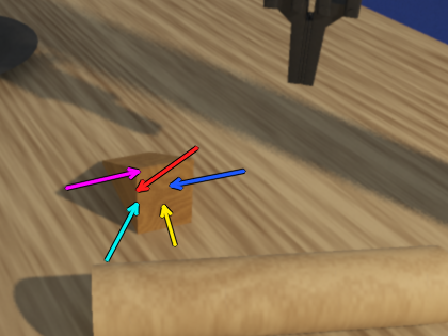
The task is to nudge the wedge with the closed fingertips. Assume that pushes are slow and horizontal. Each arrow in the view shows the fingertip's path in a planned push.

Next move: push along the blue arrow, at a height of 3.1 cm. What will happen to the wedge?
It slides, and turns clockwise by about 25° (seen from above).
